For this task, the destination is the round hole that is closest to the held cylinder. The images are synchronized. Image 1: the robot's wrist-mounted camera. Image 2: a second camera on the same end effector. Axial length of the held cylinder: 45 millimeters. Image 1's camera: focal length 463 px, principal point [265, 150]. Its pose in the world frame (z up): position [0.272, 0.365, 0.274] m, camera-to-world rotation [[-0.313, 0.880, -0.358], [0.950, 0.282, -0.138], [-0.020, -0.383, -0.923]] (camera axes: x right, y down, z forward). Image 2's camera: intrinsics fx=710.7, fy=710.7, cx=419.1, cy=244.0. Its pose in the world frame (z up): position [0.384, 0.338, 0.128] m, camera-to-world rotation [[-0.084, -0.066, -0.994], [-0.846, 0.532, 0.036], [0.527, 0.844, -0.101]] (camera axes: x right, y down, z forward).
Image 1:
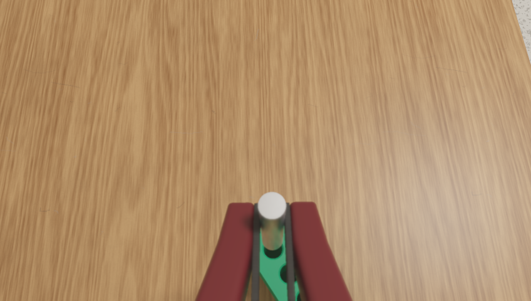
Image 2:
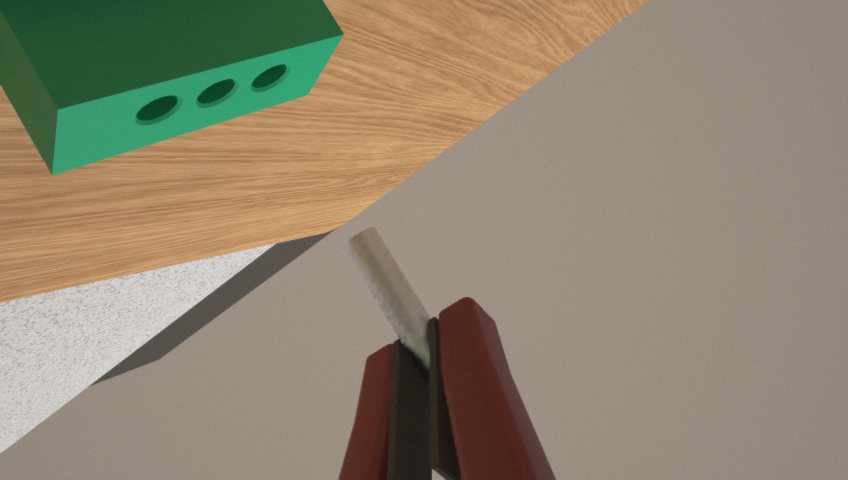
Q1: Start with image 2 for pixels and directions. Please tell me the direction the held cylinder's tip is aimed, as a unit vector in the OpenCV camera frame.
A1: [-0.53, -0.85, 0.10]
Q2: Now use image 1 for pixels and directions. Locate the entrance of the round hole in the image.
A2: [272, 248]
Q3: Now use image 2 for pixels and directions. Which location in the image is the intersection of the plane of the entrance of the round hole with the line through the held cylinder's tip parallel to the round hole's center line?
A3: [260, 76]
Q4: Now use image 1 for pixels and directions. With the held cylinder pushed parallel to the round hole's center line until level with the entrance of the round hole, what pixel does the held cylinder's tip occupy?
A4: [273, 258]
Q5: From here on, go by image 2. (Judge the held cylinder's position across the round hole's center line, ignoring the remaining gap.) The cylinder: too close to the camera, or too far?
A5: Too close
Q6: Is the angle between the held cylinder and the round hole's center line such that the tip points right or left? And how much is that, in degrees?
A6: right, 0.1°
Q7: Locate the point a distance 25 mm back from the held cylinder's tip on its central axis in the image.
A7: [422, 340]
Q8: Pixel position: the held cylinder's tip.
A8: [358, 236]
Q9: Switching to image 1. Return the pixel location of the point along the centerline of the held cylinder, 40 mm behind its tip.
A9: [272, 210]
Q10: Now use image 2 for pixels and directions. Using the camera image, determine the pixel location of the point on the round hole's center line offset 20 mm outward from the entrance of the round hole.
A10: [317, 155]
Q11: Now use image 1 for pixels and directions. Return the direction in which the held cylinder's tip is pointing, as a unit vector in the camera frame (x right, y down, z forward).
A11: [0.02, 0.39, 0.92]
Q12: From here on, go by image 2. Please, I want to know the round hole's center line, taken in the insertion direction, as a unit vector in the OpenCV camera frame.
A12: [-0.53, -0.84, 0.10]
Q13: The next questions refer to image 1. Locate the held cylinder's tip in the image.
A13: [272, 239]
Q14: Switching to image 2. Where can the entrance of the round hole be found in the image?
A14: [270, 78]
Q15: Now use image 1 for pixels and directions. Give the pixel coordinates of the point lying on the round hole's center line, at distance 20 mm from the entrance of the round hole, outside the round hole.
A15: [272, 239]
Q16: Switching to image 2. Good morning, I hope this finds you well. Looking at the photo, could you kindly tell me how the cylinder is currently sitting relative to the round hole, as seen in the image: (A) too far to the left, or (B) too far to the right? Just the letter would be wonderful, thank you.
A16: A
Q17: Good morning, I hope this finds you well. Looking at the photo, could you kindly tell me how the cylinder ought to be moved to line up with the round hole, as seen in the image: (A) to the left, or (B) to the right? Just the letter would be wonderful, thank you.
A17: B
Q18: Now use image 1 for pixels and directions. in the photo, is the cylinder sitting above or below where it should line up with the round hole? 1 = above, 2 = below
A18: 2
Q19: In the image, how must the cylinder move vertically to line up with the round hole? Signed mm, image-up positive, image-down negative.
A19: +4.1 mm
